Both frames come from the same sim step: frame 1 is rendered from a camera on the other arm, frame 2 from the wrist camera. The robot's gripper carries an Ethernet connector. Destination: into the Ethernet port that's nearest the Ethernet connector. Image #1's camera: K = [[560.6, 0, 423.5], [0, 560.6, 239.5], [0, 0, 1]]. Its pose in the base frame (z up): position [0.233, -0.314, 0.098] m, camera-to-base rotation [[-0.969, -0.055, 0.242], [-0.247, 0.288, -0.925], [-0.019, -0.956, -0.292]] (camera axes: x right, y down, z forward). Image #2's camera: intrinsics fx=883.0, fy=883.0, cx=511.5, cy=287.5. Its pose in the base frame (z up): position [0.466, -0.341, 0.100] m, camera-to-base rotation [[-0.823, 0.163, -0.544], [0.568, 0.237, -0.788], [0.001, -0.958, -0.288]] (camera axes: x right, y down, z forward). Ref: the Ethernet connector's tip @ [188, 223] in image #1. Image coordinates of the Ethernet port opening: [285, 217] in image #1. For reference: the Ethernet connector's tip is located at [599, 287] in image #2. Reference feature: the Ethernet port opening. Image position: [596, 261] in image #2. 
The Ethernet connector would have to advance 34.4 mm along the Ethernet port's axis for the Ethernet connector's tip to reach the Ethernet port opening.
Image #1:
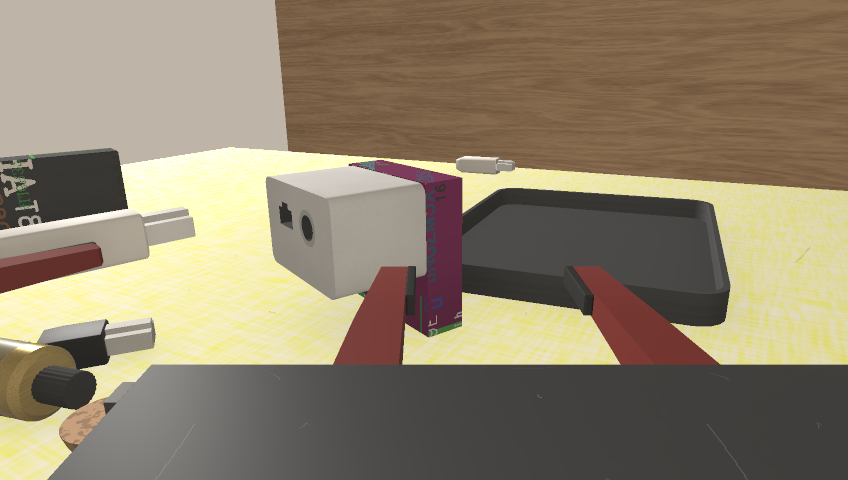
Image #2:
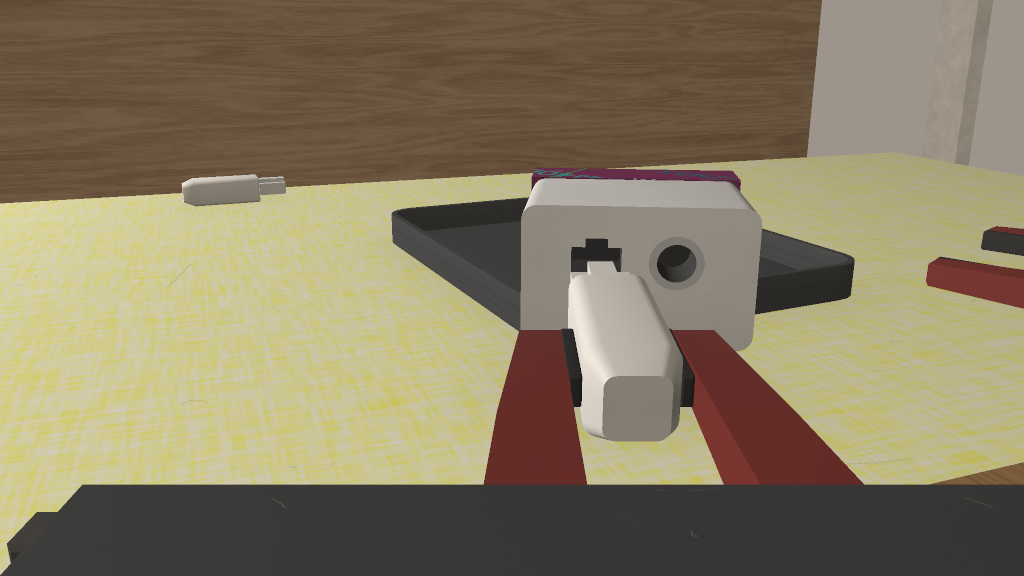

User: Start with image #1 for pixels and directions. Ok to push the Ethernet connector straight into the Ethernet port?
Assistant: No. Tilt the Ethernet connector's back end 2° up in the image and 5° farther from the camera, pivoting on its tip. Move the Ethernet connector 3.6 mm down in the image and 1.6 mm farther from the camera. Then slide it straight in.
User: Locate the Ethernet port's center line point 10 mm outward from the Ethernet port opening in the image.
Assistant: [259, 222]
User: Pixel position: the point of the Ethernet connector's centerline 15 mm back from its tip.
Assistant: [140, 232]
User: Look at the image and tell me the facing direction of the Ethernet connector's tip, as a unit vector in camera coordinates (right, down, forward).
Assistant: [0.75, -0.22, 0.62]
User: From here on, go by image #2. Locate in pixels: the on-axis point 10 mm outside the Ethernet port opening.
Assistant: [595, 273]
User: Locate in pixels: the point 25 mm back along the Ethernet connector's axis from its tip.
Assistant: [612, 330]
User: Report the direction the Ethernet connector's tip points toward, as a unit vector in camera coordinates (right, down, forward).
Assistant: [0.00, -0.30, 0.95]
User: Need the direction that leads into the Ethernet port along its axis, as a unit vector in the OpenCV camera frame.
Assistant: [0.10, -0.29, 0.95]
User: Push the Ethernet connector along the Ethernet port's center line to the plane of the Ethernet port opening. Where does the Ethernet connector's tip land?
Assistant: [599, 246]
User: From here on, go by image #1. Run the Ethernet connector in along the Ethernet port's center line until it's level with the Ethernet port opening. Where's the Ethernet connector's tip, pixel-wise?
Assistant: [285, 207]
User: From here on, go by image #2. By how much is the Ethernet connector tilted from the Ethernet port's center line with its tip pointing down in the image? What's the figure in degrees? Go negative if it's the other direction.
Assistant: -1
